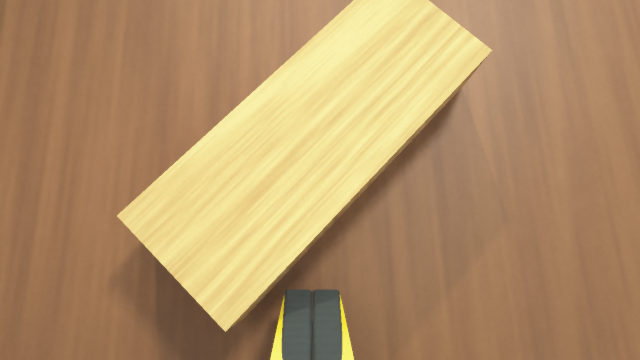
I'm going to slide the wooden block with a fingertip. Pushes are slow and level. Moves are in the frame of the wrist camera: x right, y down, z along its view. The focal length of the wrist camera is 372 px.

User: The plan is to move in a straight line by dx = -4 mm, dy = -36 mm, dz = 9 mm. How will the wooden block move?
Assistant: It slides, and turns clockwise by about 20° (seen from above).
